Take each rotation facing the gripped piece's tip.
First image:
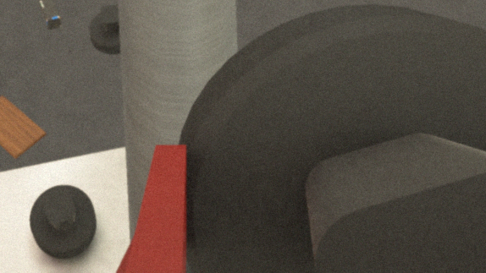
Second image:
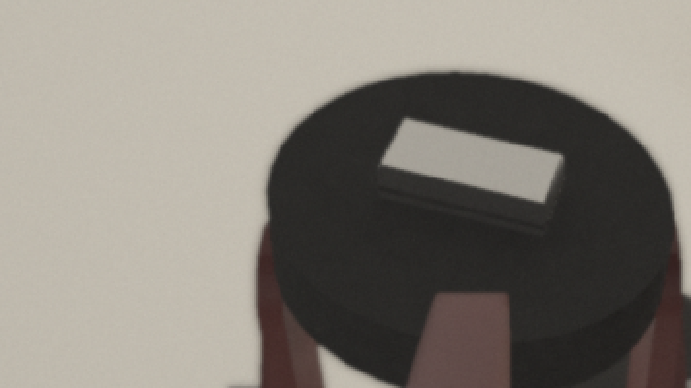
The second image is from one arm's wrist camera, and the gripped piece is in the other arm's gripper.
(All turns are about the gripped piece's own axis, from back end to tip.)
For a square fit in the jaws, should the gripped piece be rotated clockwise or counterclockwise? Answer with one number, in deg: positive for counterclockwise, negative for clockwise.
16

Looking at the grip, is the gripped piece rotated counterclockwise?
no
